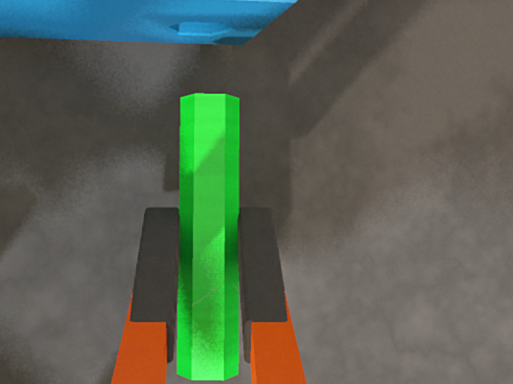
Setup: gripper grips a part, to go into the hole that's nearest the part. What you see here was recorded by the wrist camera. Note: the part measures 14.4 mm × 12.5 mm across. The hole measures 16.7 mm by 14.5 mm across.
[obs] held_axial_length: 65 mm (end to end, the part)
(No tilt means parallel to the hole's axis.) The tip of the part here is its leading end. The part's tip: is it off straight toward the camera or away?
Away, by 2°.
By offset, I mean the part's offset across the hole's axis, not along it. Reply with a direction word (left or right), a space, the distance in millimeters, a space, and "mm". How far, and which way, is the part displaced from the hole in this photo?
right 2.5 mm
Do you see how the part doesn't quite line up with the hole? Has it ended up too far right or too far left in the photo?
It's ended up too far right.
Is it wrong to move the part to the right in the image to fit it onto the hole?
Yes
